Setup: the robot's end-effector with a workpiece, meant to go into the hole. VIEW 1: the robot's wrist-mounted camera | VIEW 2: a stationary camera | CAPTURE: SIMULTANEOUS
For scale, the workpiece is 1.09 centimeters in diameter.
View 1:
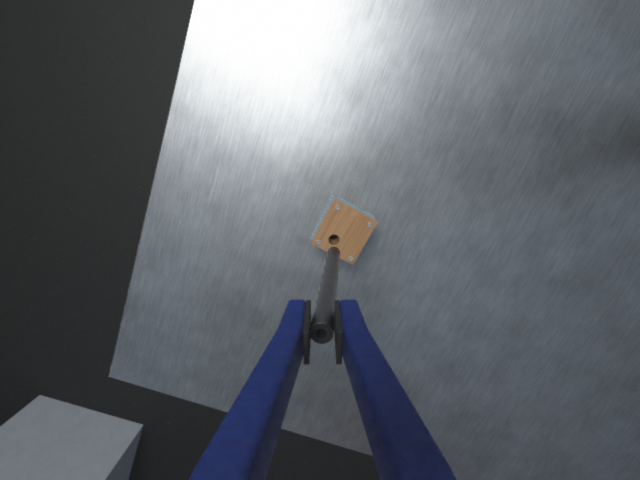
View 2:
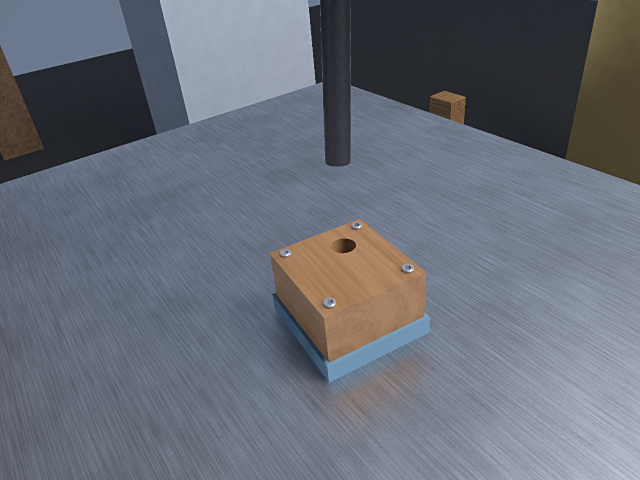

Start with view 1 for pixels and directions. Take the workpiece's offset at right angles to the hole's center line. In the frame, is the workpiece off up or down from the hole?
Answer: down
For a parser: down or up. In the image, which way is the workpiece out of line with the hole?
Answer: down
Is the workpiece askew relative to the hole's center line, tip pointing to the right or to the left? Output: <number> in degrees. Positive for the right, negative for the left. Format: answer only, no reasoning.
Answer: 5
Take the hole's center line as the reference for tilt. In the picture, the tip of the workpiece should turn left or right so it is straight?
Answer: left
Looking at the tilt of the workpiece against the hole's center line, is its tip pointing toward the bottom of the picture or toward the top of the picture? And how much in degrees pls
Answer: 0°
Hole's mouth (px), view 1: x=334, y=239
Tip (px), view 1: x=333, y=252
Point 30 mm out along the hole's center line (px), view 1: x=335, y=247
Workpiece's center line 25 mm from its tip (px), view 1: x=332, y=261
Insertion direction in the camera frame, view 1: [0.00, -0.25, 0.97]
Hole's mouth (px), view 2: x=343, y=245
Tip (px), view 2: x=338, y=161
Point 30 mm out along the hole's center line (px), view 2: x=339, y=188
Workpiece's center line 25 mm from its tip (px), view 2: x=336, y=101
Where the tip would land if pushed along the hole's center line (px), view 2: x=343, y=243
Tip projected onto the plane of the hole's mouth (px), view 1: x=332, y=240
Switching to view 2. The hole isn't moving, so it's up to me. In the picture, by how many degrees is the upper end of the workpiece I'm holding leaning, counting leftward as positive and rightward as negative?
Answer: -3°
